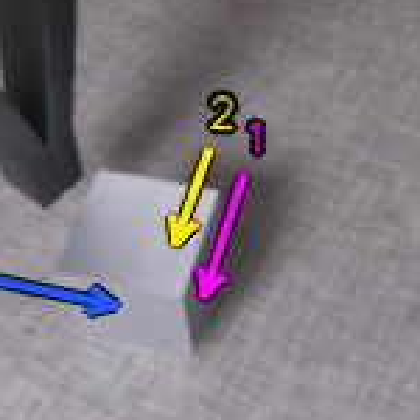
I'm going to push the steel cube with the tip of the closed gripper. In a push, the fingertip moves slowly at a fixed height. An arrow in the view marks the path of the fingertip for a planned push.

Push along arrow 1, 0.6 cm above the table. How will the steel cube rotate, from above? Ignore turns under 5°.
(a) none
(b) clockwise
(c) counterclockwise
b
